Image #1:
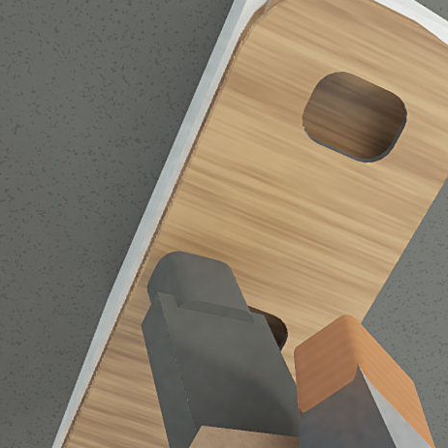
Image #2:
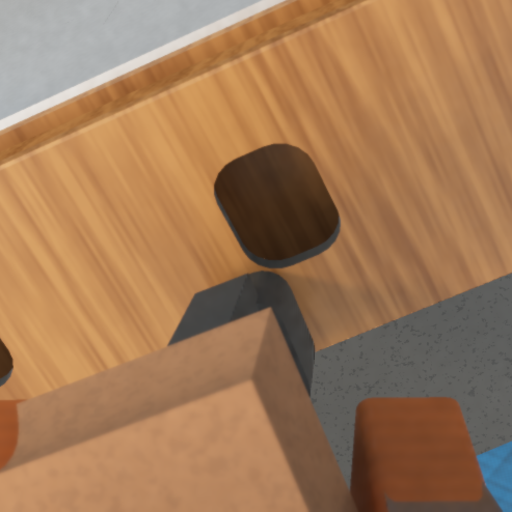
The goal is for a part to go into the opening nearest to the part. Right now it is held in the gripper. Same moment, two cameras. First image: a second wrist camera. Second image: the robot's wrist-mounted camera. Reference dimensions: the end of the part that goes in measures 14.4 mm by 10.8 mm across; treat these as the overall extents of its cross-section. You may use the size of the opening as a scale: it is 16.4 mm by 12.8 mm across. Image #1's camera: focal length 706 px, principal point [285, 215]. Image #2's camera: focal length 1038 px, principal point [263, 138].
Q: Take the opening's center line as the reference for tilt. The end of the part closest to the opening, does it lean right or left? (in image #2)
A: It leans right.

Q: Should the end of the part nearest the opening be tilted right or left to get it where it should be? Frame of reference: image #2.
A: left

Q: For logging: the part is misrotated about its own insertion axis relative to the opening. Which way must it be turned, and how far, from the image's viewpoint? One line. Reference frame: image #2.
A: counterclockwise 2 degrees

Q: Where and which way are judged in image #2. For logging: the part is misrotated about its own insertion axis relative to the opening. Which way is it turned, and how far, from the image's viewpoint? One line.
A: clockwise 2 degrees

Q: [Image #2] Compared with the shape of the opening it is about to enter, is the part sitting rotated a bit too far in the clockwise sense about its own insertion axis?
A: Yes

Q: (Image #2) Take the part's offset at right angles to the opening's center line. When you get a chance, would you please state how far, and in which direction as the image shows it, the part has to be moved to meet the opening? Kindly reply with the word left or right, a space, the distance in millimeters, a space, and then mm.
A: right 3 mm

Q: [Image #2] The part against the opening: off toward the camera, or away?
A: away

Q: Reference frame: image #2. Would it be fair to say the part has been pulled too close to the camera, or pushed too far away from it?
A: pushed

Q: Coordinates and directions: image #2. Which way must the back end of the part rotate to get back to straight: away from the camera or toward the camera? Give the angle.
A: Away from the camera, 17°

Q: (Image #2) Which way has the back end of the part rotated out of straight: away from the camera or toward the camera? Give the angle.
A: Toward the camera, 17°
